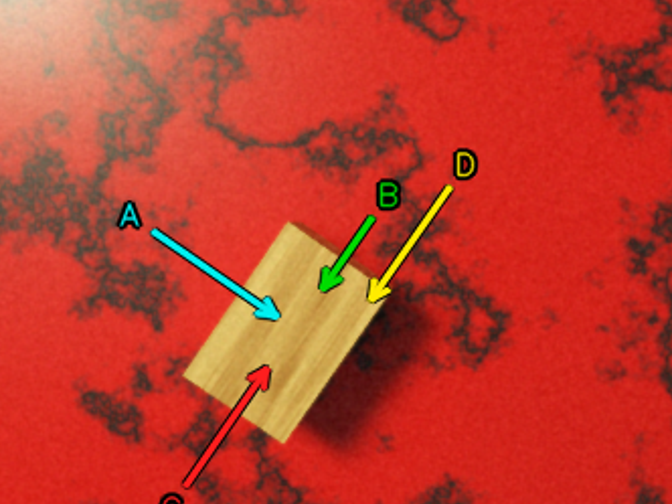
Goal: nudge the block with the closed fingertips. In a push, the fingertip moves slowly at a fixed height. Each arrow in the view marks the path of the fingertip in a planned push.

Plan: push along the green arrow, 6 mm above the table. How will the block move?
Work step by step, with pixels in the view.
The push goes from [371, 218] to [323, 287].
In the view, it goes mostly down.
The center of mass is at [292, 328]. Projected to the push's height, it's at [296, 326].
The push's line passes through the center of mass.
Pushing down, through the center of mass, slides it with almost no turn.
Answer: It slides along with almost no turn.
